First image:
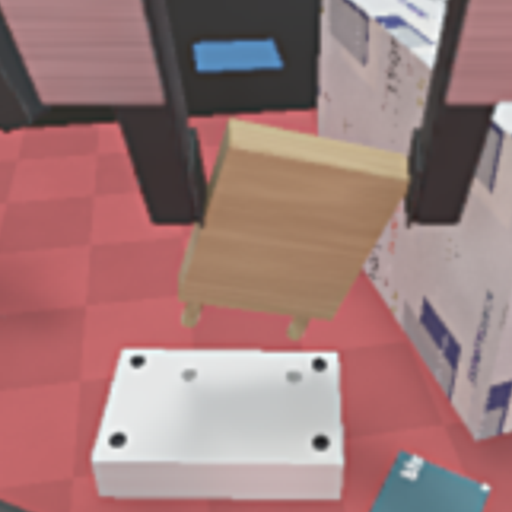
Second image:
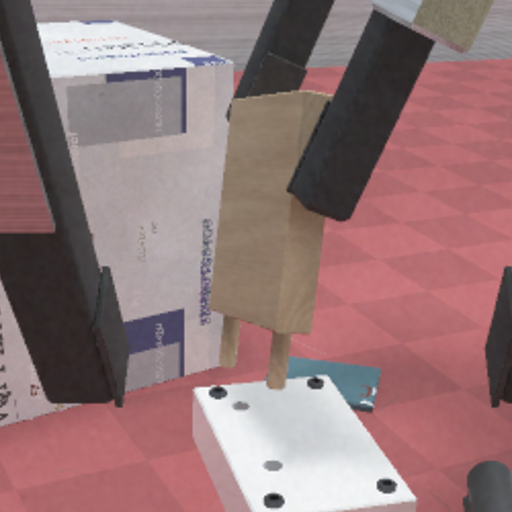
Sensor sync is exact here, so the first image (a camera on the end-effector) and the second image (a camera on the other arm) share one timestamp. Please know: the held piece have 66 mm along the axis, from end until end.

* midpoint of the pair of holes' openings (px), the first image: [241, 375]
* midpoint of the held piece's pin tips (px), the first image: [242, 328]
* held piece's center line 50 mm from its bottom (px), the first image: [298, 202]
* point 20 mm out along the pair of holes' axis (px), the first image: [239, 323]
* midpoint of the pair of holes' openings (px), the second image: [255, 434]
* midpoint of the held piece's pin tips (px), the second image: [249, 377]
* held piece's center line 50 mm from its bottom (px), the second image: [274, 168]
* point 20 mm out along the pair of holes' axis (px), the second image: [259, 363]
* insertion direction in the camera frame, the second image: [-0.06, 0.88, 0.47]
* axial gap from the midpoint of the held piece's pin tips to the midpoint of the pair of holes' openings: 16.2 mm
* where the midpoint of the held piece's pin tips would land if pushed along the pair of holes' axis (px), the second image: [247, 434]
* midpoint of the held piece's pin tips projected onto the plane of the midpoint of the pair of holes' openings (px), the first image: [243, 370]

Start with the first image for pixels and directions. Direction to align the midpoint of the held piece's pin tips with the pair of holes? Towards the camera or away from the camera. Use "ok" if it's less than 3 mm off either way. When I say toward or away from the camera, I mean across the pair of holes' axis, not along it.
ok

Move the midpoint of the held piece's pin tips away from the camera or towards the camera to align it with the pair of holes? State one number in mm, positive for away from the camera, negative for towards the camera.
-2.0

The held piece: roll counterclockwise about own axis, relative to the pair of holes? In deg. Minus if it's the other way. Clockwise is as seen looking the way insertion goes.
+7

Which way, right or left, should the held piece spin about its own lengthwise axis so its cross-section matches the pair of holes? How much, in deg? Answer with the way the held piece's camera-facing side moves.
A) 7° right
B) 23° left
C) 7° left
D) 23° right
C

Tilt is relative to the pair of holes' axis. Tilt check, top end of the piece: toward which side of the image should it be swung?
Left

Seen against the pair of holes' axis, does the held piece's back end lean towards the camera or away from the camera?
towards

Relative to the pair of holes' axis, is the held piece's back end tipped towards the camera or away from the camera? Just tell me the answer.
towards

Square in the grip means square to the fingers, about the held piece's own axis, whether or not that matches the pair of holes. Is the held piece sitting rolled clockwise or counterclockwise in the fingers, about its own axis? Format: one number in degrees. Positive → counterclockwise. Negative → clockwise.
+5

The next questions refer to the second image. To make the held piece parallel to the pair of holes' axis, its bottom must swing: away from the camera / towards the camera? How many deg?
away, 19°

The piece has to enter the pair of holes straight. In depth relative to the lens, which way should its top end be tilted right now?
Toward the lens
